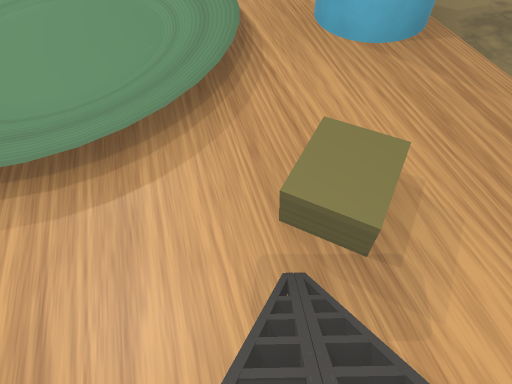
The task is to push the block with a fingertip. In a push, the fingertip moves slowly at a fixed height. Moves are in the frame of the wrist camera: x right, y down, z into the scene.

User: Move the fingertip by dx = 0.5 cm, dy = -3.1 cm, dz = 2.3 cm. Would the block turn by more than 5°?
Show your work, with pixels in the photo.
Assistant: The push goes from (293, 278) to (298, 196).
In the photo, it goes mostly up.
The center of mass is at (343, 182). Projected to the push's height, it's at (341, 191).
The push's line passes left of the center of mass.
Pushing up, left of the center of mass, turns it clockwise.
Answer: Yes
